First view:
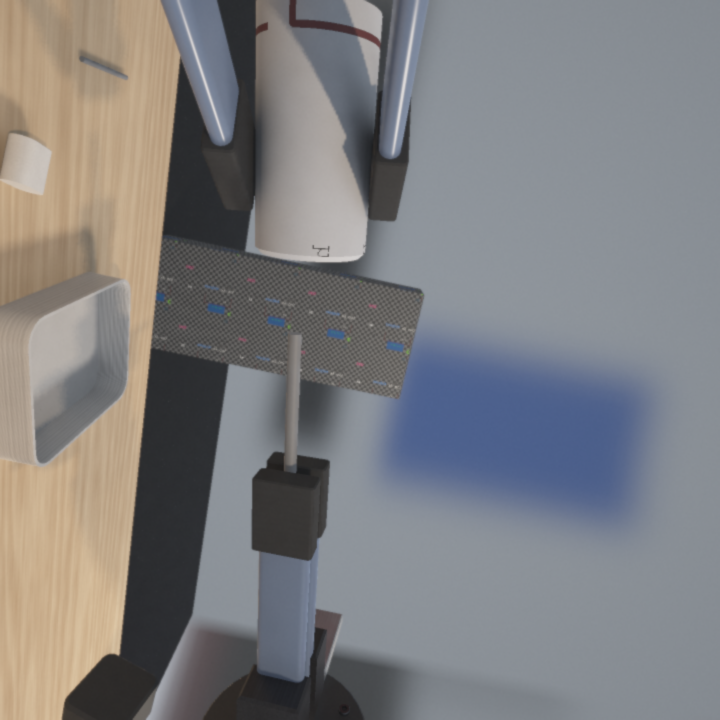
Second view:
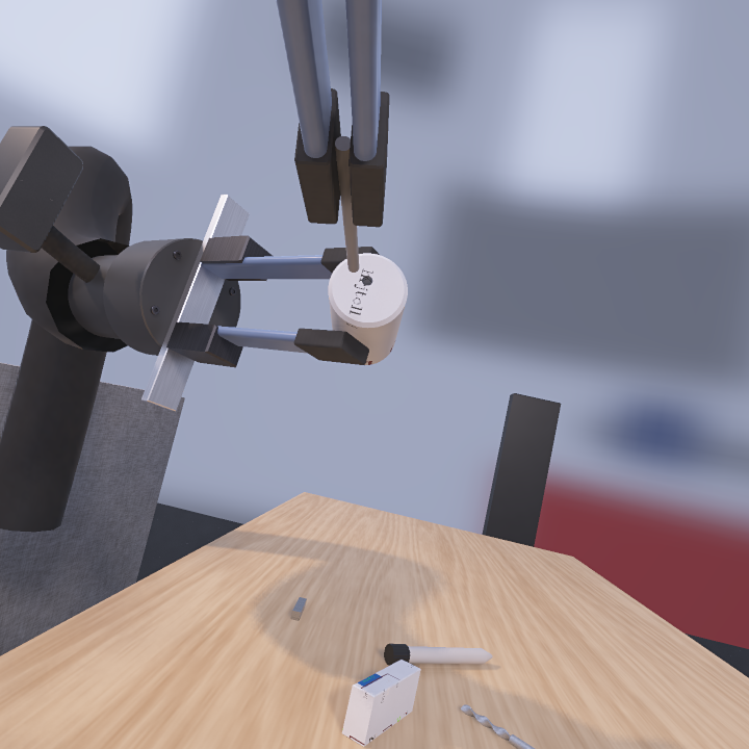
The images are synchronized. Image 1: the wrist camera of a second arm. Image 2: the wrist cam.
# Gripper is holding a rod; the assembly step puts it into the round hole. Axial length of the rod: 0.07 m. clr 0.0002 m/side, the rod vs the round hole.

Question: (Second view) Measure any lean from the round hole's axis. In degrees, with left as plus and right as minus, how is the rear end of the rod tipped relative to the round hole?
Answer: +2°
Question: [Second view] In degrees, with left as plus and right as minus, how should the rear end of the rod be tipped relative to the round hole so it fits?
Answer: -2°
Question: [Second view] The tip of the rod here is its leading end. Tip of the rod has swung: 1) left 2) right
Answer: 2
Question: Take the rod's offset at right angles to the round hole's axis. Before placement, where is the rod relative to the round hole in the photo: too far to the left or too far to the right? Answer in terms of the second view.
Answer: It's too far to the left.
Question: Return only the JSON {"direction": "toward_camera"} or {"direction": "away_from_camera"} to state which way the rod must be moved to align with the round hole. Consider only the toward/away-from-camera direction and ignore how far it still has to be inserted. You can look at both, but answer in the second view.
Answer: {"direction": "away_from_camera"}
